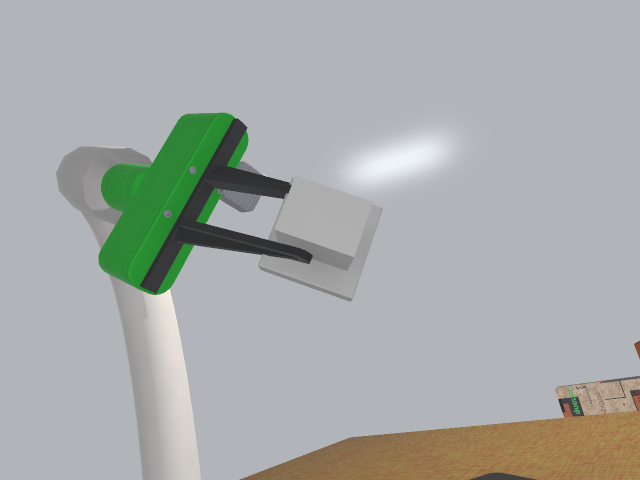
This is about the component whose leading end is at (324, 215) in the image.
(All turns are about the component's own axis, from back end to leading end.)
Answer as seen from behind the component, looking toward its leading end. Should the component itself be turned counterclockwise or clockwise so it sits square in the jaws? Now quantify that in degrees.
counterclockwise, 5 degrees
